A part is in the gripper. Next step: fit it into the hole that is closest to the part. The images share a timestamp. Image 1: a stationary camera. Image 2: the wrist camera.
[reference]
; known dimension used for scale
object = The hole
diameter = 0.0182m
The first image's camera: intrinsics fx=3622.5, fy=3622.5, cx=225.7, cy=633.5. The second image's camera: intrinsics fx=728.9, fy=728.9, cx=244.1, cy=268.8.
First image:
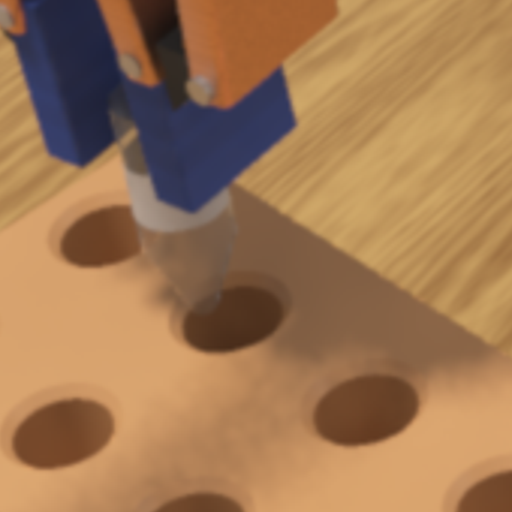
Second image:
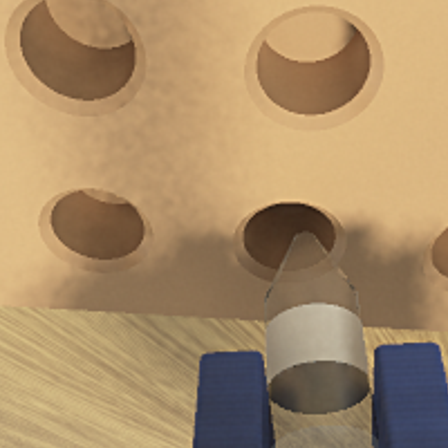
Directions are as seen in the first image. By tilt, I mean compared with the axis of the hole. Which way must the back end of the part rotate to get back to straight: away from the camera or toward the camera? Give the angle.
Toward the camera, 4°
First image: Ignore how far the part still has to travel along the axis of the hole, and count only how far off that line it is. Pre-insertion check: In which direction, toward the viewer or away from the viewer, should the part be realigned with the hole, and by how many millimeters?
Toward the viewer, 0.8 mm
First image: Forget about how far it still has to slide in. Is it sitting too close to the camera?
No
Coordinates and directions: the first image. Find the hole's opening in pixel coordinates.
(230,311)
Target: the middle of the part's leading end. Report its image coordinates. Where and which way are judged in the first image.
(204,308)
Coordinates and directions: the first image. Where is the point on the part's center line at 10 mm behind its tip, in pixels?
(194,260)
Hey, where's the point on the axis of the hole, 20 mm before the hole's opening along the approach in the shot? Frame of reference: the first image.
(205,222)
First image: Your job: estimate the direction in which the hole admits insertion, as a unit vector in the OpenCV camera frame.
[0.21, 0.70, 0.68]
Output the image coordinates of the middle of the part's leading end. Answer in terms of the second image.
(304,239)
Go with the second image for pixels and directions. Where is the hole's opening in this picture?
(289,244)
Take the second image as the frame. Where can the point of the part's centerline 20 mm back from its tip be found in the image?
(313,325)
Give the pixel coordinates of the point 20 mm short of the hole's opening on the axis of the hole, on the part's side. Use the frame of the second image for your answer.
(291,323)
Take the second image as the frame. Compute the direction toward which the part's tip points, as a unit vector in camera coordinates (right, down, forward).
[-0.02, -0.76, 0.65]
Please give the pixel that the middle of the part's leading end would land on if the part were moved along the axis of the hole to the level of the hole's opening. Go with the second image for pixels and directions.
(304,233)
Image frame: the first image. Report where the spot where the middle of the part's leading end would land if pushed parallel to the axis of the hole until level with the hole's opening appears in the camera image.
(207,315)
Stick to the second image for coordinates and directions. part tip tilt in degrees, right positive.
-2
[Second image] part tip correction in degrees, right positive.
2
